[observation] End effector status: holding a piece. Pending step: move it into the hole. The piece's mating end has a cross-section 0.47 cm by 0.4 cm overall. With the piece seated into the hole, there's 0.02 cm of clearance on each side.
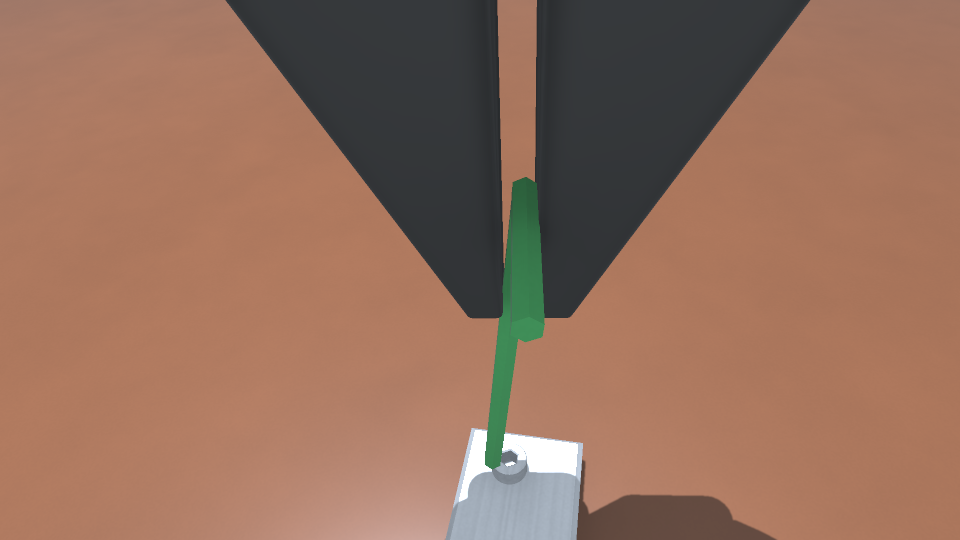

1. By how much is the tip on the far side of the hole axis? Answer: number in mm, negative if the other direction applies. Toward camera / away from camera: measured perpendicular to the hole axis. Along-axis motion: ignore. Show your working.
Tip at [492, 461], hole at [509, 457]
Gap along the axis ≈ 13.9 mm
Pushed straight in, it lands at [494, 489]
Its miss has a component of 31.0 px nearer to the camera
Scale that way ≈ 3.31 px/mm
Offset = 31.0 / 3.31 = 9.4 mm
Answer: -9.4
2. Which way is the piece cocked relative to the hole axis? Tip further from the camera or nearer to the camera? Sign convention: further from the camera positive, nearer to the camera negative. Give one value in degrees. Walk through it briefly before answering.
Tip at [492, 461]
50 mm back along its center line: [508, 329]
If it were straight, that would be at [483, 326]
The difference has a component of 3.7 px nearer to the camera
At about 3.71 px/mm, that's 3.7 / 3.71 = 1.0 mm
Its top leans asin(1.0 / 50) = 1° that way, so its tip points further from the camera
Answer: 1
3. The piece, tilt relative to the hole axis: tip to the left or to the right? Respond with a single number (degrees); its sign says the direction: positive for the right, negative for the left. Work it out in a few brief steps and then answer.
Tip at [492, 461]
50 mm back along its center line: [508, 329]
If it were straight, that would be at [483, 326]
The difference has a component of 24.7 px to the right
At about 5.08 px/mm, that's 24.7 / 5.08 = 4.9 mm
Its top leans asin(4.9 / 50) = 6° that way, so its tip points to the left
Answer: -6
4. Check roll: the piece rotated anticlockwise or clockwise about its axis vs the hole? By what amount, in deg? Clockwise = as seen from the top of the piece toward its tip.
8 deg anticlockwise
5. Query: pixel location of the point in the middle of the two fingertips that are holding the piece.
[519, 290]
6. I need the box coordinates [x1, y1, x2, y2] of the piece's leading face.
[484, 453, 500, 469]
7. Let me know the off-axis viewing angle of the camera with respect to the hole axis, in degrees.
31
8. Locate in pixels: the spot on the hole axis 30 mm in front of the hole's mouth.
[507, 392]
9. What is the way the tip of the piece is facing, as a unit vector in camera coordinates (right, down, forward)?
[-0.05, 0.73, 0.68]
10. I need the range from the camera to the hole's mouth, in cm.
17.2 cm
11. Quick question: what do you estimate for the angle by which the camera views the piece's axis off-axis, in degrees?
30
